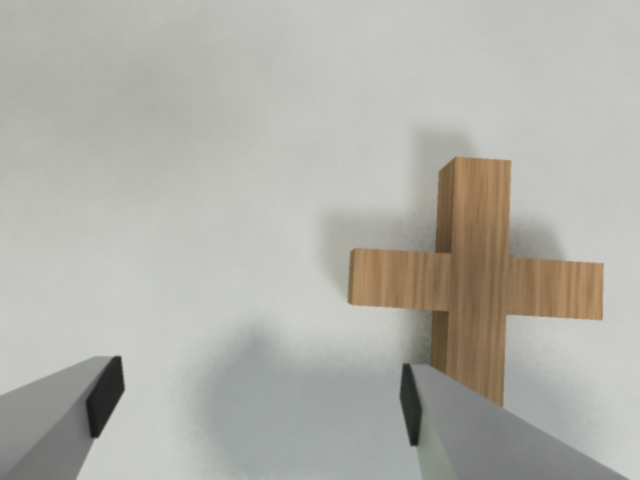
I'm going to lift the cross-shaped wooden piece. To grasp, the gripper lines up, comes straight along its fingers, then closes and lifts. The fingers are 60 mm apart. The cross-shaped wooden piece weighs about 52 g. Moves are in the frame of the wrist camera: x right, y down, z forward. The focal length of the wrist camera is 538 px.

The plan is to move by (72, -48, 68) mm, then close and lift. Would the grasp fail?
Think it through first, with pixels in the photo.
Open fingertips: (405, 182) and (579, 187)
Their height above the table: 38 mm
Way in: clear.
Between the pads: nothing. They close 11 mm short of it.
Answer: Yes

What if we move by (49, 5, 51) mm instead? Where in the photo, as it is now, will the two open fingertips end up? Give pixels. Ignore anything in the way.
(341, 347) and (533, 352)

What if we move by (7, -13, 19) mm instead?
(179, 300) and (417, 307)

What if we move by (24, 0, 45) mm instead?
(257, 335) and (456, 340)

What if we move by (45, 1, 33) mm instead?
(330, 347) and (545, 353)

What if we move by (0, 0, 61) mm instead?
(191, 326) and (372, 331)

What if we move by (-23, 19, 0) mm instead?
(15, 460) and (293, 467)

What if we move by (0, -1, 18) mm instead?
(150, 349) and (390, 355)
